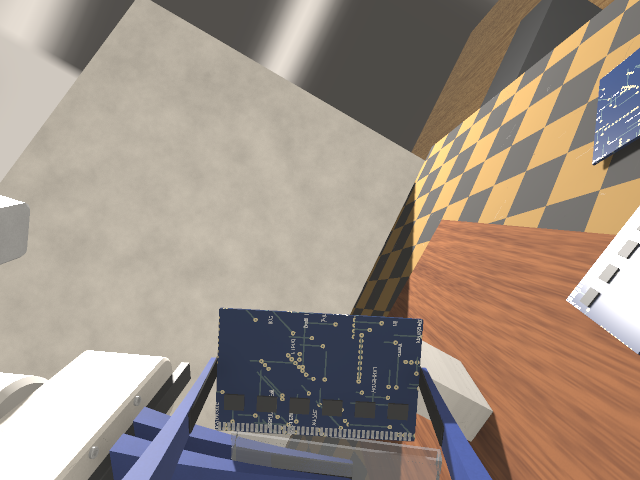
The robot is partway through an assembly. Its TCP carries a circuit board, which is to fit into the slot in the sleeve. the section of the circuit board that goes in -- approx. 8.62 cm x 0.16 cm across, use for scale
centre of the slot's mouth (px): [334, 440]
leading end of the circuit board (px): [314, 435]
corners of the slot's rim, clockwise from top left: [237, 424], [437, 451], [438, 458], [234, 430]
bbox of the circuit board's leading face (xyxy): [219, 428, 409, 441]
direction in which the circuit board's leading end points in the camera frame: [-0.05, 1.00, 0.07]
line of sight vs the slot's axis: 47°
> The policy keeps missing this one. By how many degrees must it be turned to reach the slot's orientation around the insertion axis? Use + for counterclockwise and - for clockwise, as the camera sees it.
-7°
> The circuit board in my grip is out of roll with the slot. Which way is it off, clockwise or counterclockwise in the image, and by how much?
Counterclockwise, by 7°.
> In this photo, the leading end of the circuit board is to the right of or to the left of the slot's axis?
left
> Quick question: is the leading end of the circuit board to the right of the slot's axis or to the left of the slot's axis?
left
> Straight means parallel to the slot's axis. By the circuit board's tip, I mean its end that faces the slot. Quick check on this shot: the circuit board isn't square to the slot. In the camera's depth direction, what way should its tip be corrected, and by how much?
Away from the camera, 12°
